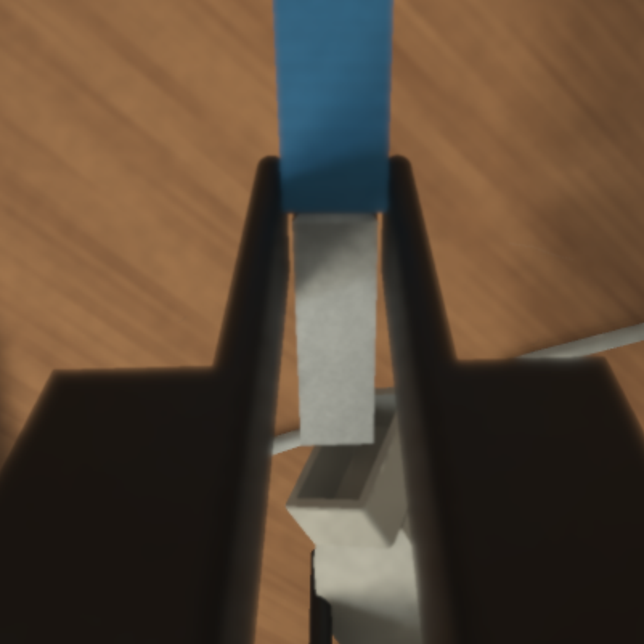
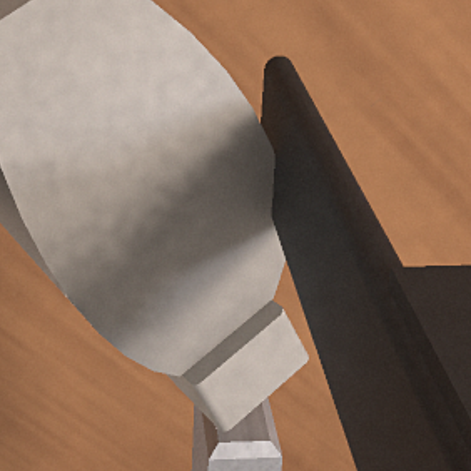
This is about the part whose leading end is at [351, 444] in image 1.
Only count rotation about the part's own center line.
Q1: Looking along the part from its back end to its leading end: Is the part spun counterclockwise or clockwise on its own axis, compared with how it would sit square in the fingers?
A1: Counterclockwise
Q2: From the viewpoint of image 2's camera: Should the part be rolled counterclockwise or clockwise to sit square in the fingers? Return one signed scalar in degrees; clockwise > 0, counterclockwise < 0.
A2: 26
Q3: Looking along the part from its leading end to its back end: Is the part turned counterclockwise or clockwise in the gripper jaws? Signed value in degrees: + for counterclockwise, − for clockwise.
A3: -26
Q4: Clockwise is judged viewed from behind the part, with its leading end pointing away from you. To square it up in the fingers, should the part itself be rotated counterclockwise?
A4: No
